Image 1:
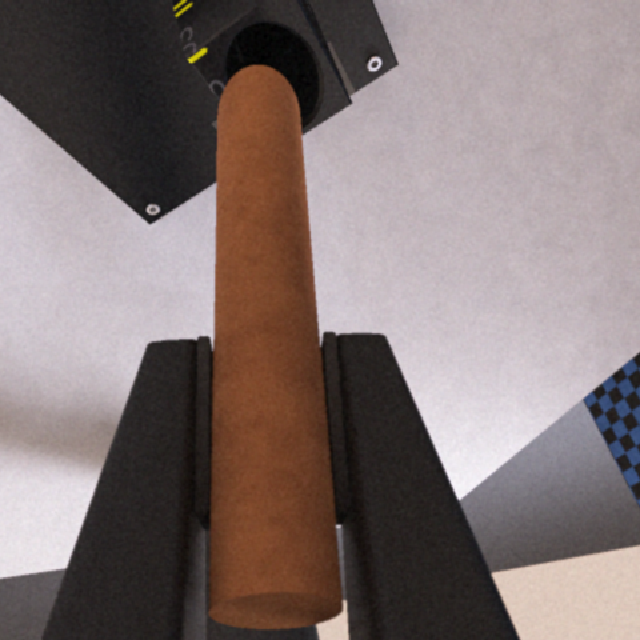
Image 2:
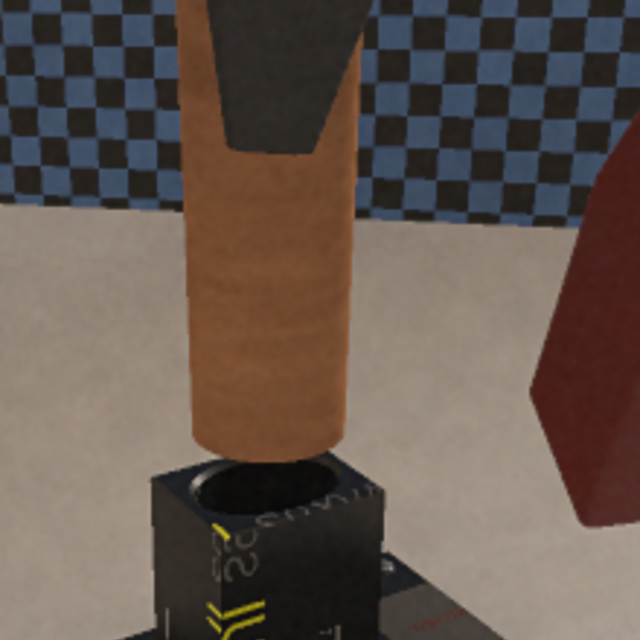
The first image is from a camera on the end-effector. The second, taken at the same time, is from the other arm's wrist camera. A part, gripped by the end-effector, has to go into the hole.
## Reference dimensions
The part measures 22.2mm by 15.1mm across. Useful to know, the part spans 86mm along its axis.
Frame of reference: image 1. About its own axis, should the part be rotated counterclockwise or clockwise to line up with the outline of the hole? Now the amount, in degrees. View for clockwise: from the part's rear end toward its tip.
29° counterclockwise
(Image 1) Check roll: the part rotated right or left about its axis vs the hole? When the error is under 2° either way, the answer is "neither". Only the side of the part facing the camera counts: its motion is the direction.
right
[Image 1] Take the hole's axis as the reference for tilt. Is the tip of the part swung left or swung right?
It's swung right.
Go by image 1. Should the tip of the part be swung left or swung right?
It should be swung left.
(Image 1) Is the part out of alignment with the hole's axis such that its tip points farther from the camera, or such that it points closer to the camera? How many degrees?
3° farther
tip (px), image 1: [259, 124]
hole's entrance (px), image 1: [275, 82]
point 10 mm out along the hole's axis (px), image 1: [286, 115]
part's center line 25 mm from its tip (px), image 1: [262, 223]
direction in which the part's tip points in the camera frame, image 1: [-0.03, -0.87, 0.49]
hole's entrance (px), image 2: [266, 482]
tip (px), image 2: [268, 430]
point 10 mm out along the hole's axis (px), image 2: [266, 423]
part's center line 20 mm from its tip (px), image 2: [268, 313]
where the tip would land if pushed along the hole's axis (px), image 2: [267, 499]
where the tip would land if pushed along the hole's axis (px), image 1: [247, 86]
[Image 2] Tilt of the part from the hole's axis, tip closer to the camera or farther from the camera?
farther
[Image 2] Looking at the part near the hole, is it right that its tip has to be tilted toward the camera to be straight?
Yes
